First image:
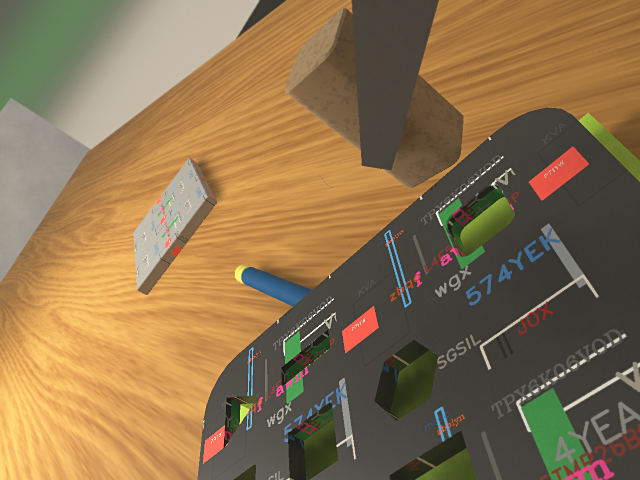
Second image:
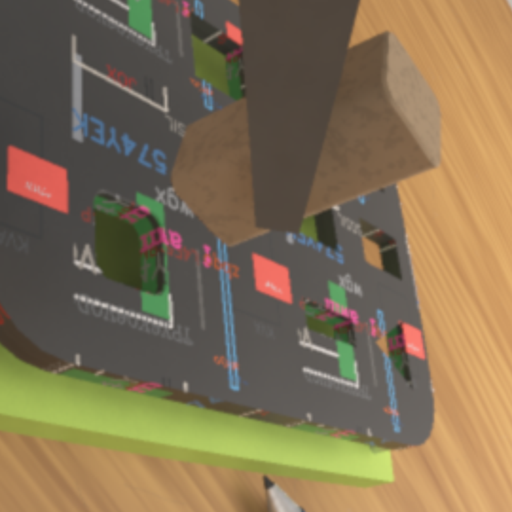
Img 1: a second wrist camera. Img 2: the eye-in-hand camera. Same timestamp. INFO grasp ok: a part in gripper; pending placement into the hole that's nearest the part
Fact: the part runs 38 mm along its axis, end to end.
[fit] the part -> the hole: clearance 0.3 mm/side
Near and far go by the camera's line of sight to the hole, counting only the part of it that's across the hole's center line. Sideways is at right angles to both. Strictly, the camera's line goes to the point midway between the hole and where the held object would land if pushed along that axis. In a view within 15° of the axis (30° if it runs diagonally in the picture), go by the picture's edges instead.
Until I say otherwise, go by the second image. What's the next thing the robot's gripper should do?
Twist the part 23° counterclockwise, as seen from its rear end. Shift the part 3.0 mm down in the image and 4.4 mm away from the camera. Then slide it straight in.
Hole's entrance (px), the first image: [478, 219]
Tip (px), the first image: [435, 152]
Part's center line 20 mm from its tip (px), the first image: [375, 101]
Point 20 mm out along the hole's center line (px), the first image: [428, 175]
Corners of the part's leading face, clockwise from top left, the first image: [414, 145], [463, 113], [460, 160], [407, 190]
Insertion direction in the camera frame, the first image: [0.73, 0.52, 0.45]
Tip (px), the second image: [208, 185]
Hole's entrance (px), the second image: [130, 243]
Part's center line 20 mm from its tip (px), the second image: [310, 140]
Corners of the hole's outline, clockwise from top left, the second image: [95, 187], [160, 215], [166, 298], [97, 273]
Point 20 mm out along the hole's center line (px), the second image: [213, 203]
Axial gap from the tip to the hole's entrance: 23.6 mm
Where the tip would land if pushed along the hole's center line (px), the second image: [109, 235]
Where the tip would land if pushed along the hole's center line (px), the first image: [494, 206]
